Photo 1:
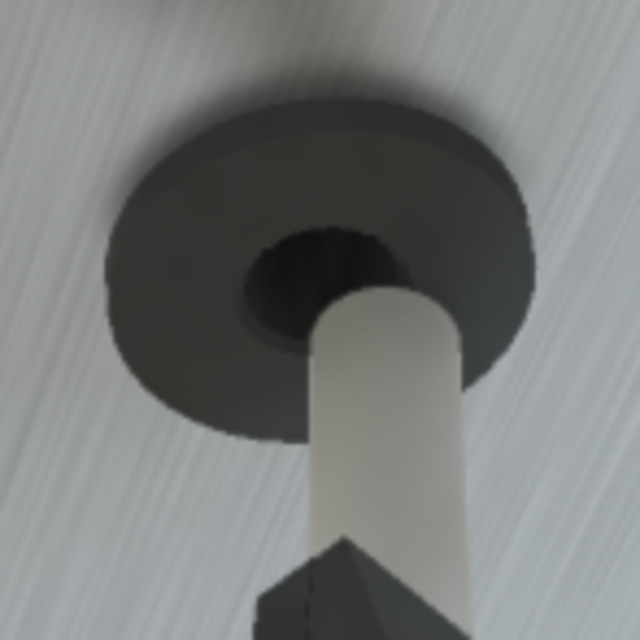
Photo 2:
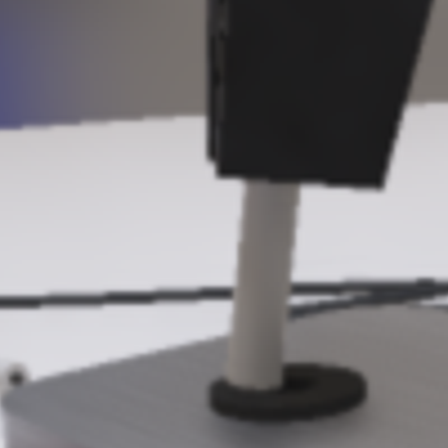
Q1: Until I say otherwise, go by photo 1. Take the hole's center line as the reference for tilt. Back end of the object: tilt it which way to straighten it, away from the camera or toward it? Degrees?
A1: Away from the camera, 7°
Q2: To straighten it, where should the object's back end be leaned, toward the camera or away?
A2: It should be leaned away from the camera.
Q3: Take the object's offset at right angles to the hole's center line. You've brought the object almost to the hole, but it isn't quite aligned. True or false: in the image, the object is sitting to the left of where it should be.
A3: False
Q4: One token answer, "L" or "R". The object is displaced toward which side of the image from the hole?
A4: R
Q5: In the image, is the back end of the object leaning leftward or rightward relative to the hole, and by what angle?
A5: Leftward, 5°
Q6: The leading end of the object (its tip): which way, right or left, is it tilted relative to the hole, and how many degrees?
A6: Right, 5°
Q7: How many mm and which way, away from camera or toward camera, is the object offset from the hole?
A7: 3.1 mm away from the camera.
